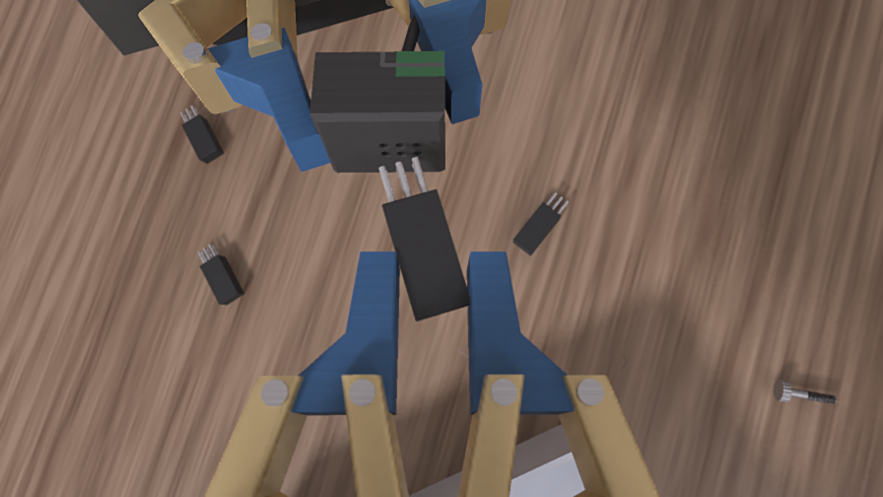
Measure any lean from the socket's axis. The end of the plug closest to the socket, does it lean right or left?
It leans left.
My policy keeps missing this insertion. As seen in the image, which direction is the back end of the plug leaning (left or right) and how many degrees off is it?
Right, 18 degrees
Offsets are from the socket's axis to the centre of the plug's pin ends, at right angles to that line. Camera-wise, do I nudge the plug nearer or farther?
farther
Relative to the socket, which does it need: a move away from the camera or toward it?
away
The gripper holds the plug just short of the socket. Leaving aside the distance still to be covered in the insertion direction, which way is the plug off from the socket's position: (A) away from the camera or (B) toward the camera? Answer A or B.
B
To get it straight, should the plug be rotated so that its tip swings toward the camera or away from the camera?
Away from the camera
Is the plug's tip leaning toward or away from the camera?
It's leaning toward the camera.
